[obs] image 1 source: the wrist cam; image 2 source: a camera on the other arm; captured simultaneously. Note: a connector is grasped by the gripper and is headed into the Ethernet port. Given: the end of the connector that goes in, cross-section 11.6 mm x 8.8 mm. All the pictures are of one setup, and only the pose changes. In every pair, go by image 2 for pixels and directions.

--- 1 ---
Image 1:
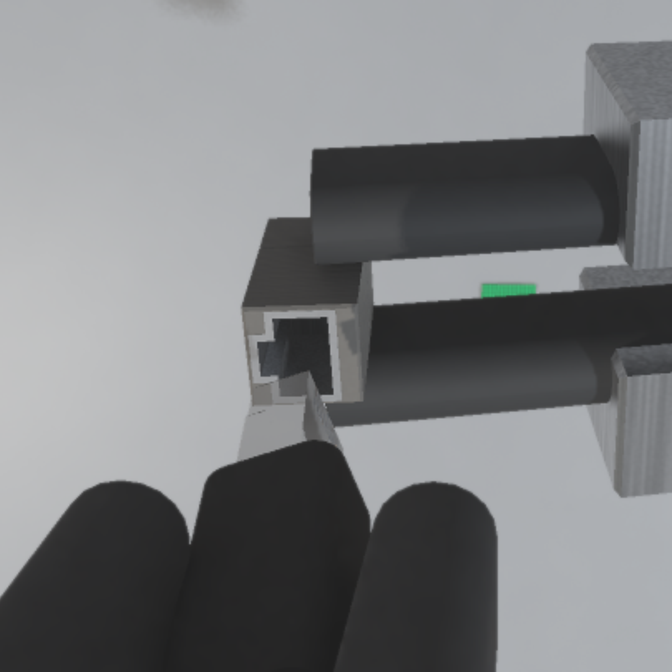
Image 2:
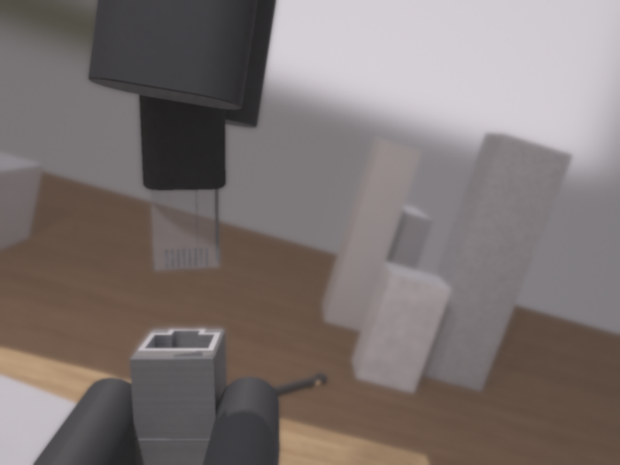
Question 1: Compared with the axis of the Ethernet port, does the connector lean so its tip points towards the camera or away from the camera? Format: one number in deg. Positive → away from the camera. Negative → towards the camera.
2.8
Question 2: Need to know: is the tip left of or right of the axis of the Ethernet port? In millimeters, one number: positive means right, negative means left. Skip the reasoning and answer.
1.6
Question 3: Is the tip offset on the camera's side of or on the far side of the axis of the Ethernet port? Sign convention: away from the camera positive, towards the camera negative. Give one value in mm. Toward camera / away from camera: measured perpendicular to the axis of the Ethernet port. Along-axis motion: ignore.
-1.8
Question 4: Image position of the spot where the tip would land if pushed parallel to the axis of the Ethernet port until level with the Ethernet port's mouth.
[189, 344]

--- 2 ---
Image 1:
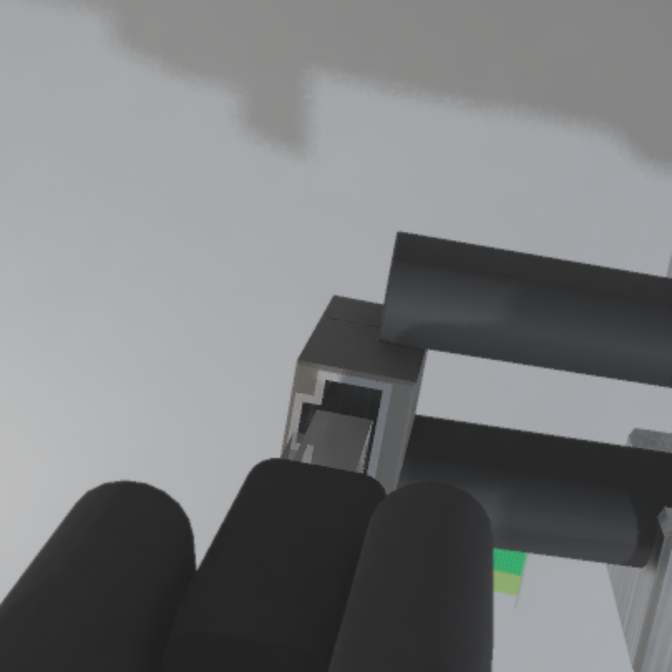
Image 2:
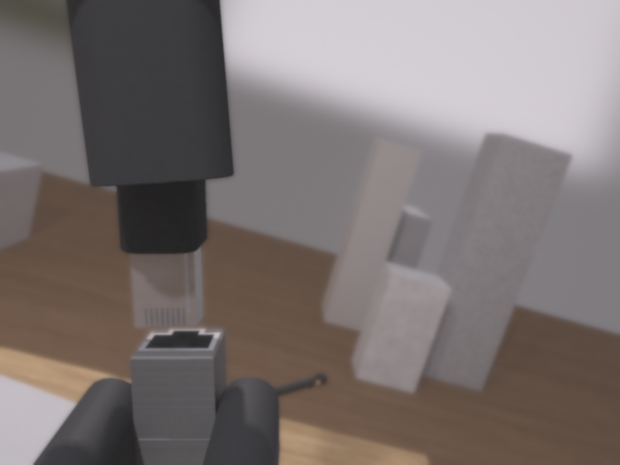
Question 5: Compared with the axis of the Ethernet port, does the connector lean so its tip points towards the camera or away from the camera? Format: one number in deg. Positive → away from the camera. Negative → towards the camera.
0.0
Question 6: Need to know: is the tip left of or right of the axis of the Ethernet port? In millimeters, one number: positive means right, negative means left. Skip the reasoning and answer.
-1.8
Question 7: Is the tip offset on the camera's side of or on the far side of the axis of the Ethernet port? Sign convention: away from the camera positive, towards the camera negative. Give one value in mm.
0.6
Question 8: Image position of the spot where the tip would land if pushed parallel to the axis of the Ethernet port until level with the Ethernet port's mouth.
[171, 341]
